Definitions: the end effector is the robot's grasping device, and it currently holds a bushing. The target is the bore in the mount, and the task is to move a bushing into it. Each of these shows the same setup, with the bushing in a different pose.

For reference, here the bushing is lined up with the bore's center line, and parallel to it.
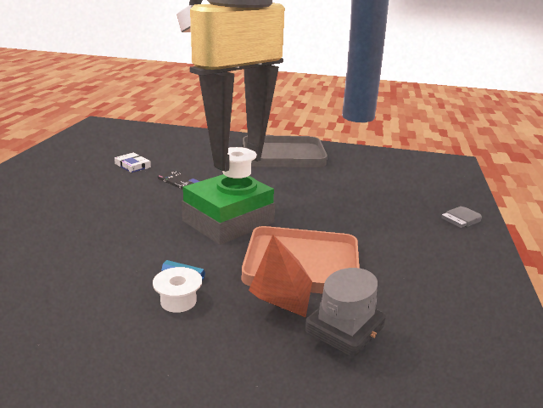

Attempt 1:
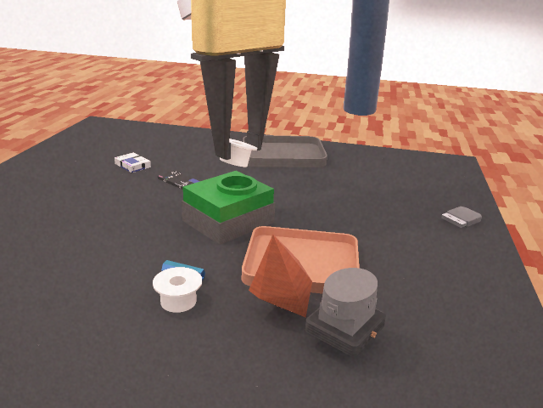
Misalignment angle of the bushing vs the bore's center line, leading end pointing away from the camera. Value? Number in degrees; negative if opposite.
-13
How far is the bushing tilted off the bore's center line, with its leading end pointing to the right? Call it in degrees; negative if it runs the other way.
-14
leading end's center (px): [233, 162]
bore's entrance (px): [236, 182]
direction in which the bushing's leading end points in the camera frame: [-0.27, 0.94, 0.21]

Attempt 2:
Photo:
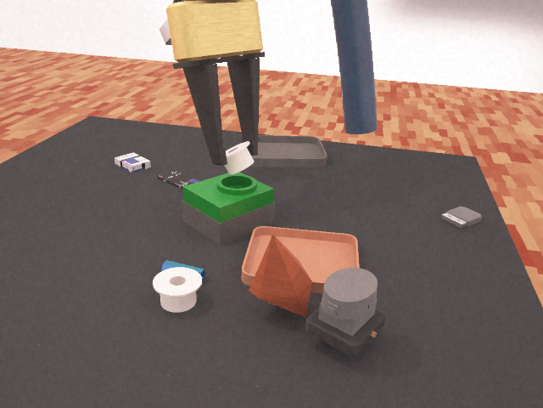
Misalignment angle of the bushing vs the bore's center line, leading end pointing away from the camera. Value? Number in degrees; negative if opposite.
-10
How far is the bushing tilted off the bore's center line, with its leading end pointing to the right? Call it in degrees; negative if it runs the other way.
29
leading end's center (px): [241, 167]
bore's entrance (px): [236, 182]
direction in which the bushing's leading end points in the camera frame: [0.45, 0.85, 0.28]

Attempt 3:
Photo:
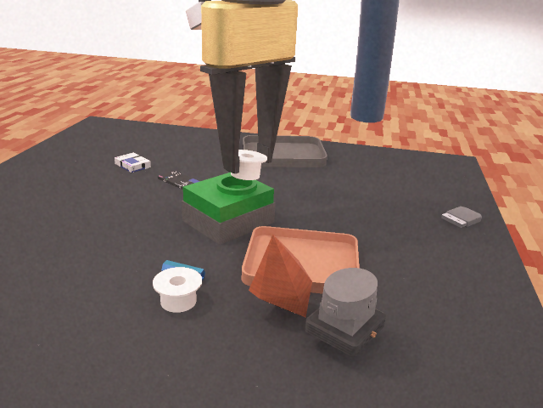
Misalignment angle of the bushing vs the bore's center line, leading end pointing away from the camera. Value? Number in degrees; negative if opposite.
-5
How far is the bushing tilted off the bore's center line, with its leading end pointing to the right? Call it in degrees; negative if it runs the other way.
-5
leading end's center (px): [245, 175]
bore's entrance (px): [236, 182]
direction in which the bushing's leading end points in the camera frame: [-0.13, 0.92, 0.36]

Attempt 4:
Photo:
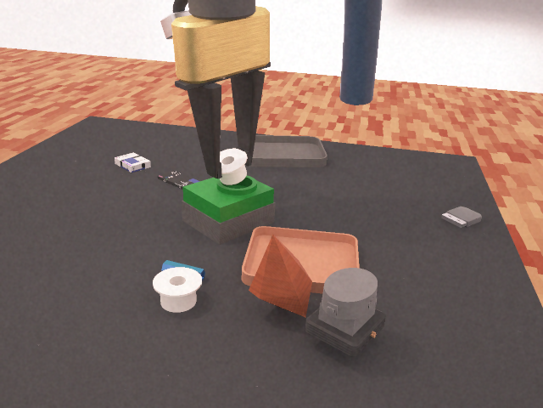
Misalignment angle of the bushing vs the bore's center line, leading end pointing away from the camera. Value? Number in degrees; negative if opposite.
15
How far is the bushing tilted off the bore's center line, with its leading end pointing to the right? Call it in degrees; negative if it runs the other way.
15
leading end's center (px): [233, 175]
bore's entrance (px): [236, 182]
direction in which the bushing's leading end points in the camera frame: [0.21, 0.72, 0.66]

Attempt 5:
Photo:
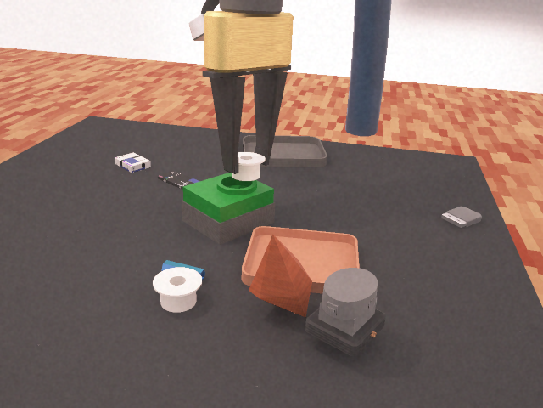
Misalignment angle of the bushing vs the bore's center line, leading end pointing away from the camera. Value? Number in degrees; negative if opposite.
-3
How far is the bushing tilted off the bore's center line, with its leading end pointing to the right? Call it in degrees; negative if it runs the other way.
0
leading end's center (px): [245, 176]
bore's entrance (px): [236, 182]
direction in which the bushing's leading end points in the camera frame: [-0.04, 0.92, 0.40]

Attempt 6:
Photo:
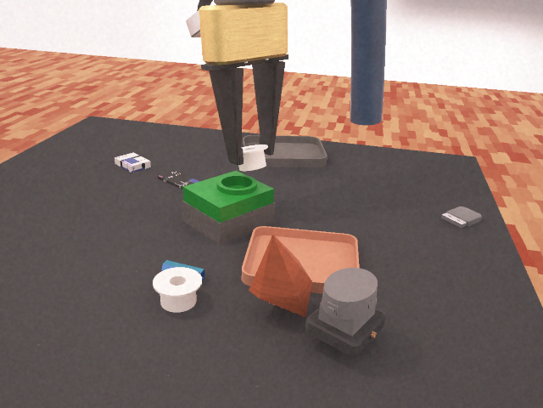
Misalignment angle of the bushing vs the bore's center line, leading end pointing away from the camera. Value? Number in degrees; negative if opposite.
-11
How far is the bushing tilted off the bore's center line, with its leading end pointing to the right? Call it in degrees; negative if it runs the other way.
11
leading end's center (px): [252, 167]
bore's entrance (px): [236, 182]
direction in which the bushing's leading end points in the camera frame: [0.16, 0.95, 0.27]

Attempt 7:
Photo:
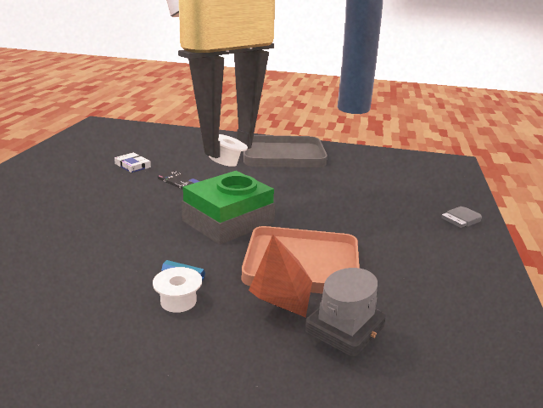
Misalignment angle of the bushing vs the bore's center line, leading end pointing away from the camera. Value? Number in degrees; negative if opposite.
-4
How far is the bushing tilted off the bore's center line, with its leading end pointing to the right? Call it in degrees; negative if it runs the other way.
-17
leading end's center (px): [223, 160]
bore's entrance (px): [236, 182]
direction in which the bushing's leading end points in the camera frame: [-0.32, 0.88, 0.35]
